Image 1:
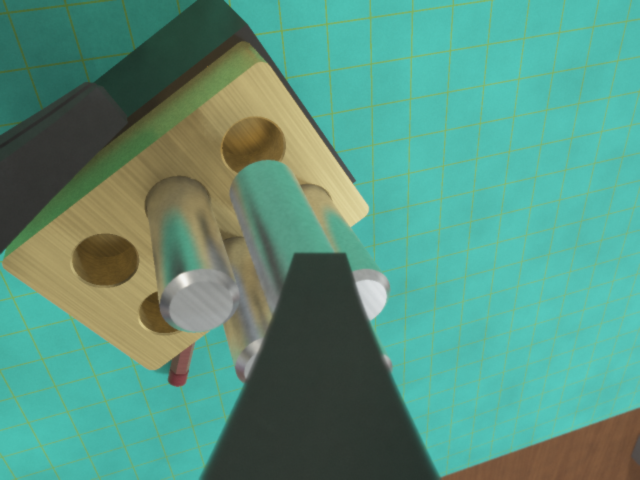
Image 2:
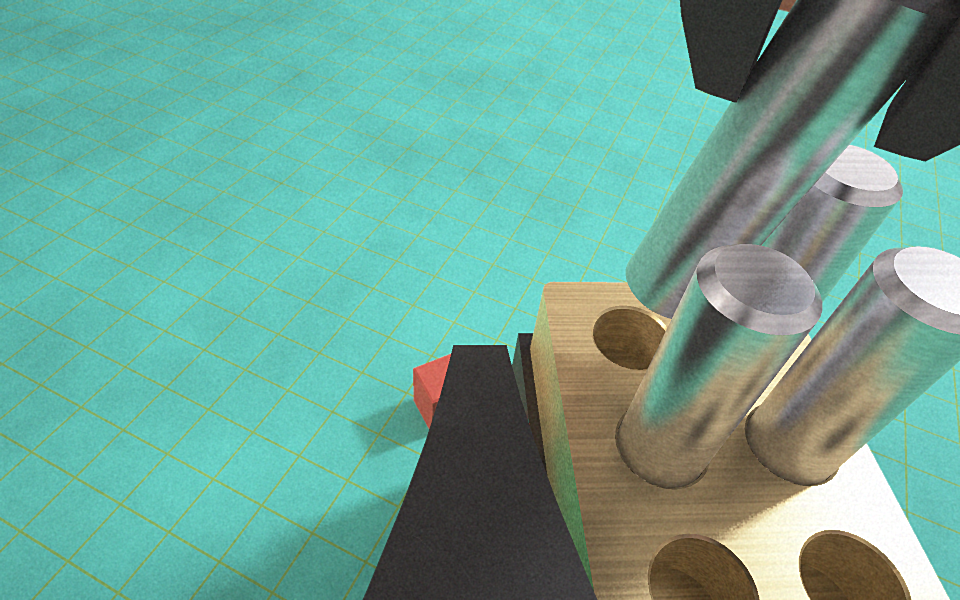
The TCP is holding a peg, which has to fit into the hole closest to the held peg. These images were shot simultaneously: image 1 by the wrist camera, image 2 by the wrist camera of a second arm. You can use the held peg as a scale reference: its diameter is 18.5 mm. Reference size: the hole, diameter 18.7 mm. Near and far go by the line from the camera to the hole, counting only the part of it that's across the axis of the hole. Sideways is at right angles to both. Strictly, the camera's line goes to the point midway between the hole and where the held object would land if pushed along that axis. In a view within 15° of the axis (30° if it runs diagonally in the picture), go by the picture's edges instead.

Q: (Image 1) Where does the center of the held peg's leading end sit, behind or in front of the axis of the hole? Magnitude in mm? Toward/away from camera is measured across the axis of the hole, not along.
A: 1 mm behind
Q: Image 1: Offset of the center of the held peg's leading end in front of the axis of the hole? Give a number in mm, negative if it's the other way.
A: -1
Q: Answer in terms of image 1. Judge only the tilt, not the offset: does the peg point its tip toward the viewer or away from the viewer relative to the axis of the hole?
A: Toward
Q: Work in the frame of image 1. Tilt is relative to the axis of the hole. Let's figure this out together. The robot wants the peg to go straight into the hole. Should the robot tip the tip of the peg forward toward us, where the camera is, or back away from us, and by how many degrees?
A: Back away from us, 9 degrees.
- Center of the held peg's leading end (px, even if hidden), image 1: (261, 185)
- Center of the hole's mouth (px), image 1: (253, 148)
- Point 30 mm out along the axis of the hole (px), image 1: (278, 193)
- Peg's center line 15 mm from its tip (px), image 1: (276, 219)
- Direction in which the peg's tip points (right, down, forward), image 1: [-0.32, -0.64, 0.70]
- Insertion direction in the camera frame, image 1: [-0.31, -0.51, 0.80]
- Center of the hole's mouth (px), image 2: (631, 336)
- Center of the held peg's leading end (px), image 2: (662, 290)
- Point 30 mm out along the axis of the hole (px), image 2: (670, 245)
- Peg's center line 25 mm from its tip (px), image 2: (725, 205)
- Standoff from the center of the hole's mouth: 20 mm
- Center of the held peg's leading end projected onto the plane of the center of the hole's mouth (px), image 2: (637, 346)
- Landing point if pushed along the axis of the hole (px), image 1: (246, 156)
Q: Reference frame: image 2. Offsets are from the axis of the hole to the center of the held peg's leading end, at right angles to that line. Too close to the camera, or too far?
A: Too close.
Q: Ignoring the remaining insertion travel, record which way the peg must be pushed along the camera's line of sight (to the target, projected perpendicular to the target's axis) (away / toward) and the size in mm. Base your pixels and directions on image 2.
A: Away, 2 mm
